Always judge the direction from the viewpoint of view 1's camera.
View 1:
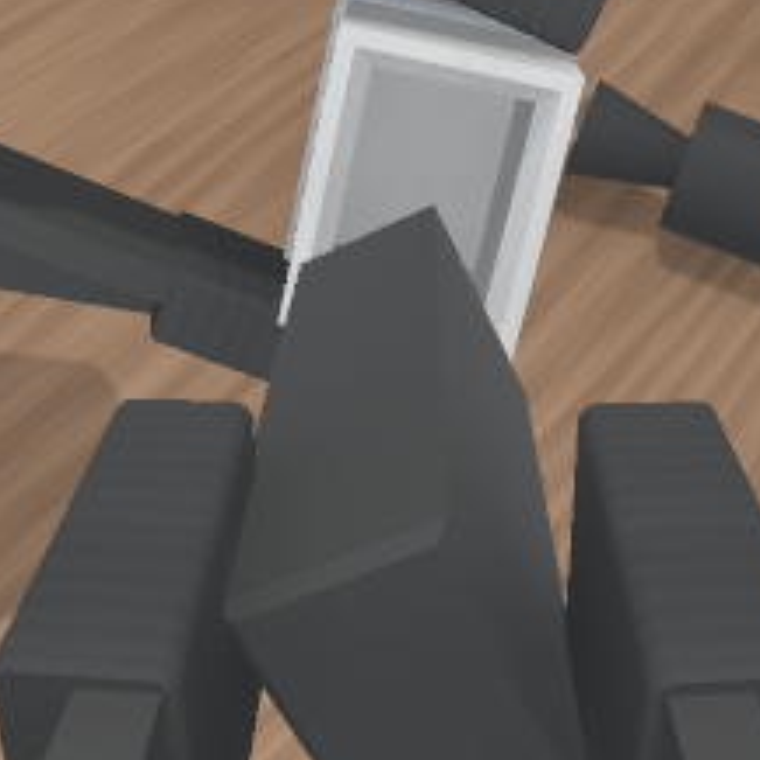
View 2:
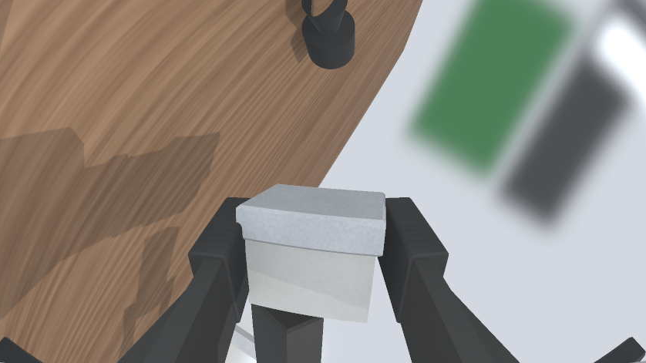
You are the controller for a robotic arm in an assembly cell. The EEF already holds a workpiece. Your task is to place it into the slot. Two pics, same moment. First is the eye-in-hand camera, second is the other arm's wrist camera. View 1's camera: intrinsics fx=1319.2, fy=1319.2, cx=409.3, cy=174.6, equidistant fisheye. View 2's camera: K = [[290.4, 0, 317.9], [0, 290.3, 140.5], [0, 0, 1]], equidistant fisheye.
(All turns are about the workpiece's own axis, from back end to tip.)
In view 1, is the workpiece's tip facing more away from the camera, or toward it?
Away

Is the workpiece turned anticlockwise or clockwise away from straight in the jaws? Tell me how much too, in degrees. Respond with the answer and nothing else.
Anticlockwise, 25°
